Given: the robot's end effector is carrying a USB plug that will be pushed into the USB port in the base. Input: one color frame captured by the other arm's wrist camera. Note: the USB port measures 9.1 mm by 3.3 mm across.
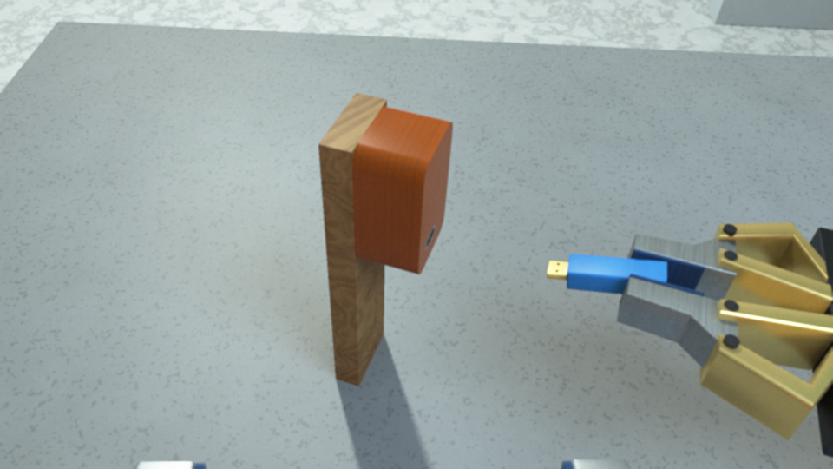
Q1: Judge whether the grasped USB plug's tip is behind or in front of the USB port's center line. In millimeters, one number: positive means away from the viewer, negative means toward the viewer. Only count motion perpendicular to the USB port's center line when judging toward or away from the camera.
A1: -0.2
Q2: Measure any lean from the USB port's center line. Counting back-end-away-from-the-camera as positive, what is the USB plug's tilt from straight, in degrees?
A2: -6 degrees
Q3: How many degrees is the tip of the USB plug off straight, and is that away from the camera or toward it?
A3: 6°, away from the camera
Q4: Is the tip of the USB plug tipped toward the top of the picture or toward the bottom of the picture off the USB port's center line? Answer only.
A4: Down
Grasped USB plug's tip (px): [548, 269]
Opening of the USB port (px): [430, 237]
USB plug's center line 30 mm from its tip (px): [636, 277]
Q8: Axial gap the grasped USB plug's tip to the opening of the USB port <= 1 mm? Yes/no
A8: No
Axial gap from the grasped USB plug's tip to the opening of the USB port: 44.1 mm
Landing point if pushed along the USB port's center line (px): [430, 237]
